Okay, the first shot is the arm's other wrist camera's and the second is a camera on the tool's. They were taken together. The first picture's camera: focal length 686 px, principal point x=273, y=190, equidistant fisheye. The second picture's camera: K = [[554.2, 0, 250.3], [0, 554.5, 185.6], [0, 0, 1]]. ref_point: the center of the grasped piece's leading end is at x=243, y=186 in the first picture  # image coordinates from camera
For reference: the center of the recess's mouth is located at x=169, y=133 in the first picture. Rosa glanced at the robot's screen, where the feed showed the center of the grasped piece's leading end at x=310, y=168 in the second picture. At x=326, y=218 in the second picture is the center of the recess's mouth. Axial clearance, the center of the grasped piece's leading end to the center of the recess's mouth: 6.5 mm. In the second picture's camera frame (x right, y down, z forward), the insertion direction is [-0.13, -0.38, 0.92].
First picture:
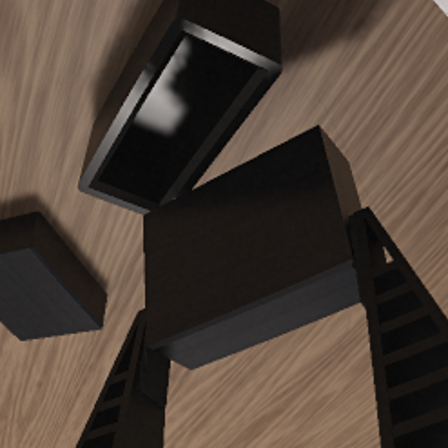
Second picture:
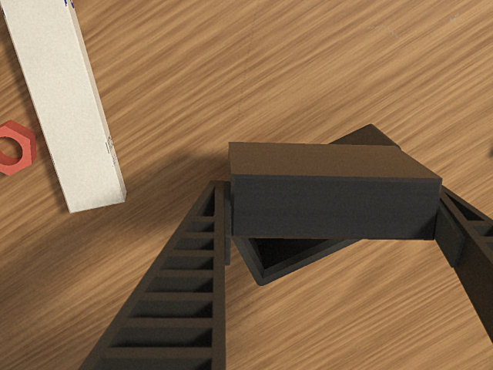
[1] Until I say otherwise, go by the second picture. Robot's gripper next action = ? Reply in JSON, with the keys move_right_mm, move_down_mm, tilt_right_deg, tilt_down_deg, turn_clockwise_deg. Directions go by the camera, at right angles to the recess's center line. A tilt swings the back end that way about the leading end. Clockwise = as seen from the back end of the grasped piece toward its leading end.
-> {"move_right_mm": 8.3, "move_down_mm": 21.9, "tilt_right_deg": 4, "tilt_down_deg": 6, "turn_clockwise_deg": -27}
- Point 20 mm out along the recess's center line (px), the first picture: x=162, y=189
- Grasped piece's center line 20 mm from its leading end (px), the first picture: x=252, y=246
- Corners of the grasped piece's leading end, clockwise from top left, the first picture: x=147, y=213, x=316, y=125, x=343, y=158, x=180, y=238
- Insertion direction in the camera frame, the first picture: [-0.02, -0.73, 0.68]
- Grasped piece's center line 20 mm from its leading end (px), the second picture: x=321, y=185
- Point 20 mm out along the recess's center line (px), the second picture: x=341, y=244
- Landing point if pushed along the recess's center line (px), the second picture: x=306, y=162
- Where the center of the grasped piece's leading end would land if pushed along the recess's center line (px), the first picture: x=243, y=169
